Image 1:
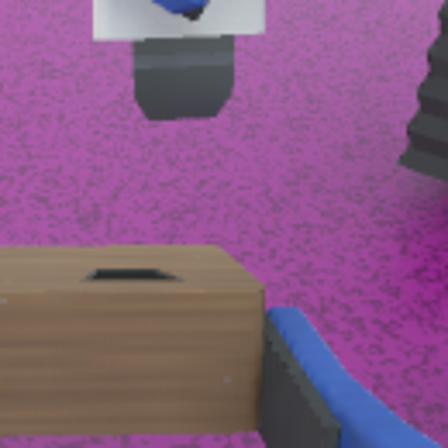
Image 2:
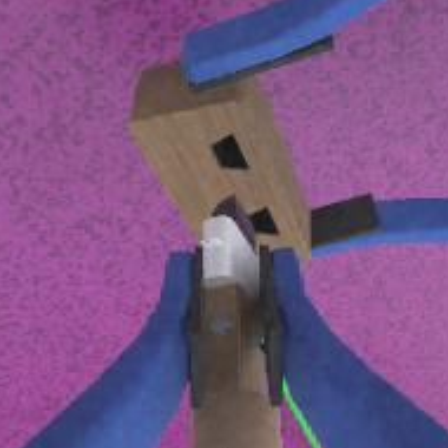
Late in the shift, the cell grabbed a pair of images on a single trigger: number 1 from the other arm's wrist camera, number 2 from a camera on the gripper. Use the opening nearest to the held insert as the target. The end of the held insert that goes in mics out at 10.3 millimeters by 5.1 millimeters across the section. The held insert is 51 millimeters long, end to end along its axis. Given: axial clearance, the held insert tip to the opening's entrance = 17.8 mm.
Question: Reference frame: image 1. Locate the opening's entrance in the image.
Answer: [128, 274]

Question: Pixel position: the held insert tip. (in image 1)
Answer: [177, 117]

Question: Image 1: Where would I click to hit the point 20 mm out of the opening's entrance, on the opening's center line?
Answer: [130, 95]

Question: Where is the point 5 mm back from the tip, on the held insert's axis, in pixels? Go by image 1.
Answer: [177, 69]

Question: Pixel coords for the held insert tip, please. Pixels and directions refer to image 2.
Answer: [232, 207]

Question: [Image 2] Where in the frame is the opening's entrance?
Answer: [228, 155]

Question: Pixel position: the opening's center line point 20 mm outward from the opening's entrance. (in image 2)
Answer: [222, 233]

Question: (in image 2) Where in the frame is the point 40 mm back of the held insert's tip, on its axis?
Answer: [236, 423]

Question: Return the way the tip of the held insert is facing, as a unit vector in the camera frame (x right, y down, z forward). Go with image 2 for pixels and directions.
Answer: [-0.02, -0.79, 0.61]

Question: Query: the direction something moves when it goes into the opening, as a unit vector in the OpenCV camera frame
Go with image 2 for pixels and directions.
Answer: [0.05, -0.79, 0.61]

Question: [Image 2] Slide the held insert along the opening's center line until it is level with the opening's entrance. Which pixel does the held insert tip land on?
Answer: [237, 137]

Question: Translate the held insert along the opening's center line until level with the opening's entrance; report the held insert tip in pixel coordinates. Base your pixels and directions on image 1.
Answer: [174, 281]

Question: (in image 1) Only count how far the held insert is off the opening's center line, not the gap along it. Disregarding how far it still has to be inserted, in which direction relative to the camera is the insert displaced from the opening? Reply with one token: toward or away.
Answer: toward

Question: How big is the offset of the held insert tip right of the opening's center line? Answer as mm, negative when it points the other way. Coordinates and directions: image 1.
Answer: 5.0

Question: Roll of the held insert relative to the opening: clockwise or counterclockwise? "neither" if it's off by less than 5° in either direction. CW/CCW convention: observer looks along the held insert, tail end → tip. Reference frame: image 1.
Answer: neither

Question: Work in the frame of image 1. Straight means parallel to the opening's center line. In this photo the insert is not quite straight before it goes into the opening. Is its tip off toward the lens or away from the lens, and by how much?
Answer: Away from the lens, 4°

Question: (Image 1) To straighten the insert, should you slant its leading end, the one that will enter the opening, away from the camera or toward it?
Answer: toward
